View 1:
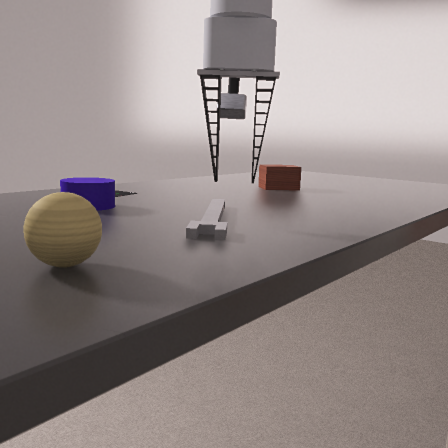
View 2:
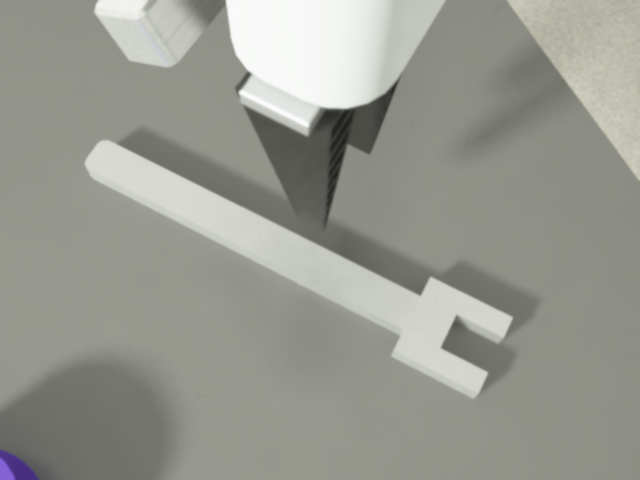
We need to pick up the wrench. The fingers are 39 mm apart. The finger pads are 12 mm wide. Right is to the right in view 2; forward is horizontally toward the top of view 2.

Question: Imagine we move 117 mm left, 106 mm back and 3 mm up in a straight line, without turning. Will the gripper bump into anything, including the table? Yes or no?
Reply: No
